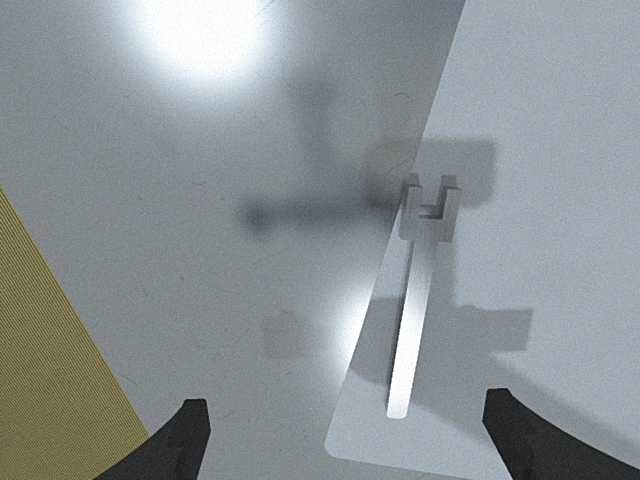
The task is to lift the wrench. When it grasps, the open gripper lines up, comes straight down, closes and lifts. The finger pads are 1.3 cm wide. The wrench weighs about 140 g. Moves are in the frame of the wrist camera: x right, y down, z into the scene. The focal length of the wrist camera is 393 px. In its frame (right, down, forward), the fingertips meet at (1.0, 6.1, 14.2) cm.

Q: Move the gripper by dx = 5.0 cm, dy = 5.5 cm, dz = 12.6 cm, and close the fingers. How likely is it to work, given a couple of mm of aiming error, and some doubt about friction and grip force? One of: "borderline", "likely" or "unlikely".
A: likely
